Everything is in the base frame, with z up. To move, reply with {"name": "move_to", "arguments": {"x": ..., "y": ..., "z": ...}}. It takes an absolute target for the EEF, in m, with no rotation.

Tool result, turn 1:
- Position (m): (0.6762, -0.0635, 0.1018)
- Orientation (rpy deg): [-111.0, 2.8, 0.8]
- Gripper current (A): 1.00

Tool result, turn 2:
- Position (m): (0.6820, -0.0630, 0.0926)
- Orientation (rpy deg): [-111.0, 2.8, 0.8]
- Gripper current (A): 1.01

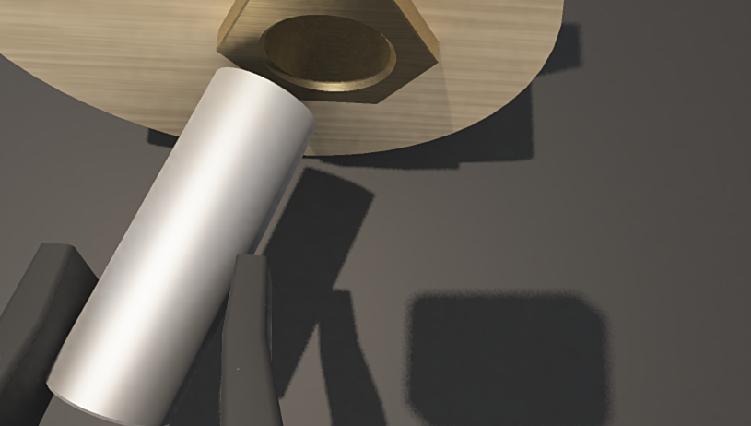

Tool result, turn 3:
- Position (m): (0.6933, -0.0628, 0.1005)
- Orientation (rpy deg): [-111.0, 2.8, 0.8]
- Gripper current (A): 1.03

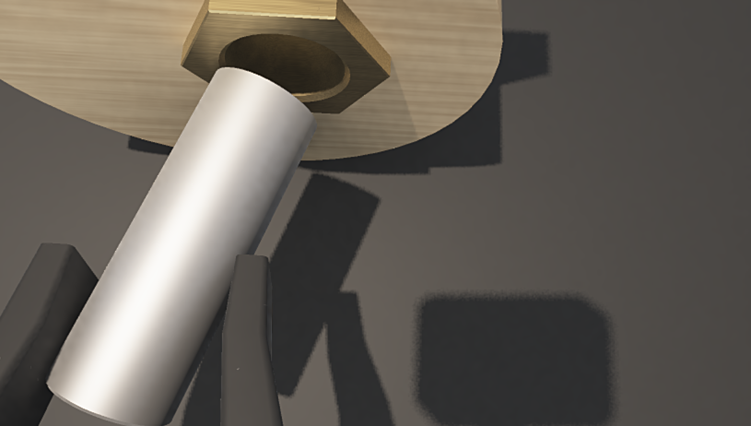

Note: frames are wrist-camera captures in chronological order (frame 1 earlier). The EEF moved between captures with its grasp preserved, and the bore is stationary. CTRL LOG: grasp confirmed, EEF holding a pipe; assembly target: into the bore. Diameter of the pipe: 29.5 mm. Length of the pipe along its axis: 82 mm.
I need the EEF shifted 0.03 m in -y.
{"name": "move_to", "arguments": {"x": 0.6933, "y": -0.0928, "z": 0.1005}}

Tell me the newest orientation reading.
[-111.0, 2.8, 0.8]
